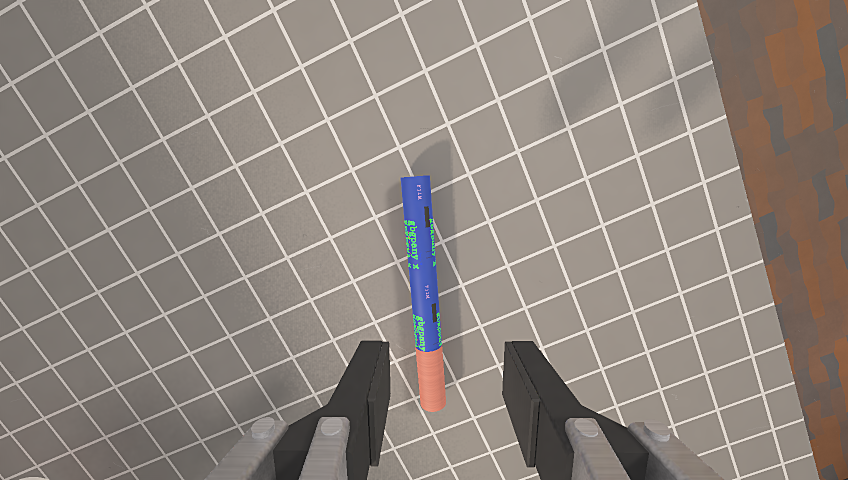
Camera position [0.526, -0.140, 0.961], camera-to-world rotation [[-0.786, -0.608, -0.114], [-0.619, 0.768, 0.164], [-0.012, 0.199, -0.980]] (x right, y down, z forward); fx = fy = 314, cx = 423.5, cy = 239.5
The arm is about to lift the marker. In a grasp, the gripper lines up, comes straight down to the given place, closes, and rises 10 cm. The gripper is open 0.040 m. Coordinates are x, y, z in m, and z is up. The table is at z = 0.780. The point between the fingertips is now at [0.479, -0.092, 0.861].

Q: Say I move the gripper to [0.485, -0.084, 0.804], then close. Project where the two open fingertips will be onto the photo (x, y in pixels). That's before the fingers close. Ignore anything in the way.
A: [385, 308] and [459, 308]

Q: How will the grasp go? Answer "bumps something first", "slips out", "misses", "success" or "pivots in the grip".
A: misses
